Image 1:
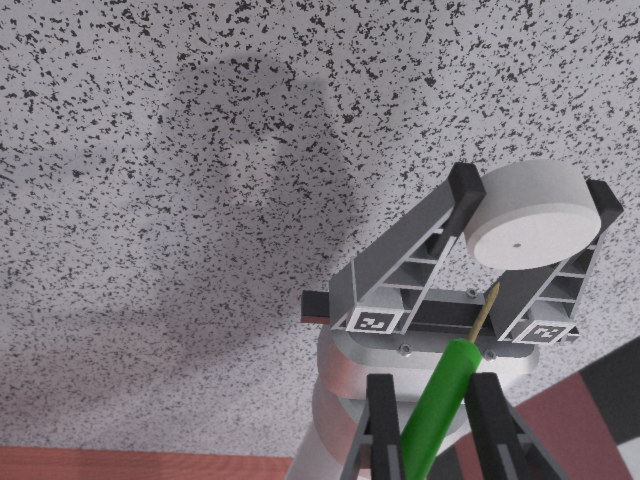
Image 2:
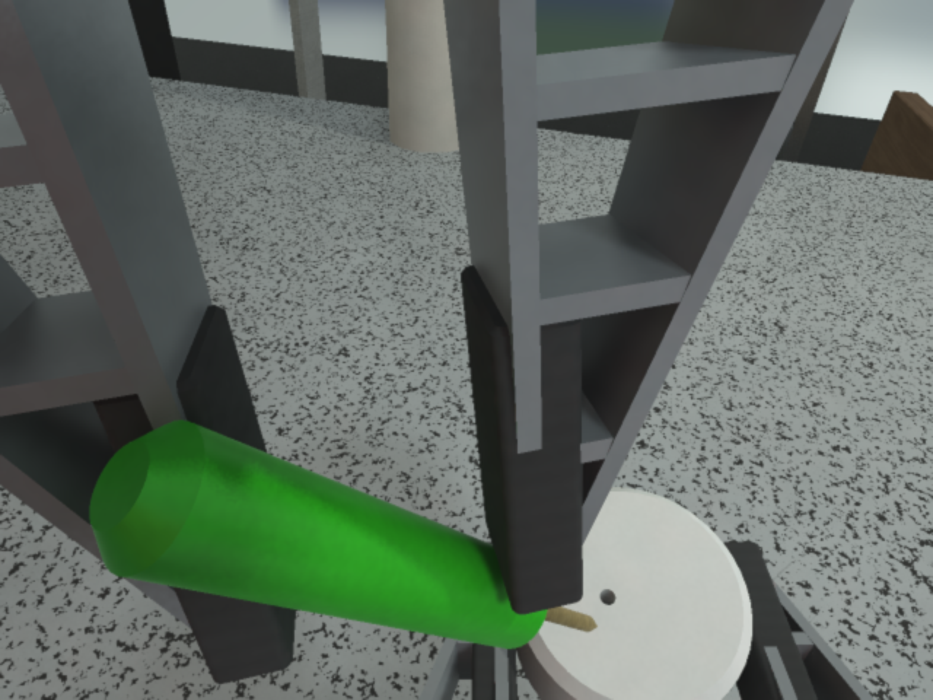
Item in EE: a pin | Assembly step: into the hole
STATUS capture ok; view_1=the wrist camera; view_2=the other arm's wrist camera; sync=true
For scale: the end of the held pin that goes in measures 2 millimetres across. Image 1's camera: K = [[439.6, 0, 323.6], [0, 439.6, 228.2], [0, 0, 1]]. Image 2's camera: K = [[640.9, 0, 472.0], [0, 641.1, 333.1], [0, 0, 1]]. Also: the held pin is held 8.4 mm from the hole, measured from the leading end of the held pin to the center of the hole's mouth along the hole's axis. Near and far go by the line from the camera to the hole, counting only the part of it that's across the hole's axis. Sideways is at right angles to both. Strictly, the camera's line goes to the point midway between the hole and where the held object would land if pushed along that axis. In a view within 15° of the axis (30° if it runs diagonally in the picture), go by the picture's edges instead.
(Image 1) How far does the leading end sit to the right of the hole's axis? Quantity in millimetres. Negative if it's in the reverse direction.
-7
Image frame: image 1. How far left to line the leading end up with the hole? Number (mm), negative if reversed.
-7
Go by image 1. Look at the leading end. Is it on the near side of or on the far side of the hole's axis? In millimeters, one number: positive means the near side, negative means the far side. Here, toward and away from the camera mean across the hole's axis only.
-4
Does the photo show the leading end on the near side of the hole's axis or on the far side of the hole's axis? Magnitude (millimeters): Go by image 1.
Far side, 4 mm
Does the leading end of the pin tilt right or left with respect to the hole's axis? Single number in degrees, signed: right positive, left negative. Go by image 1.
31.5
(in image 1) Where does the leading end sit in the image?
(499, 282)
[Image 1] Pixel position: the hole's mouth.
(516, 245)
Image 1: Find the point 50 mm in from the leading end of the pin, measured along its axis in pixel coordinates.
(417, 447)
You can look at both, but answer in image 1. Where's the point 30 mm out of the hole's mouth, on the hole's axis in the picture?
(545, 351)
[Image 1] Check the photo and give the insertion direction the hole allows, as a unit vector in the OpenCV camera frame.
[0.00, -0.85, 0.53]
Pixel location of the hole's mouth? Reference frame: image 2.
(607, 597)
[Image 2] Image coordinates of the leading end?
(596, 626)
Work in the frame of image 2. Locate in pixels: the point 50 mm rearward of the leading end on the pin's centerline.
(327, 546)
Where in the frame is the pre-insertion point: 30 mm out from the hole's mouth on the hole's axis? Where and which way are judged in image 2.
(645, 497)
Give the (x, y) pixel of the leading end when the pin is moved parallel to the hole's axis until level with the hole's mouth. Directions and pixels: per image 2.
(588, 646)
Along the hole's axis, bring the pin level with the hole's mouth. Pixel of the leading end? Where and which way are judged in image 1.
(493, 256)
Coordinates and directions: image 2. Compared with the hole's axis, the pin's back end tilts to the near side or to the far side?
Near side
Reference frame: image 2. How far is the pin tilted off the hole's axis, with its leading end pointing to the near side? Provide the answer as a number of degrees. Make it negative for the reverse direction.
-24.7
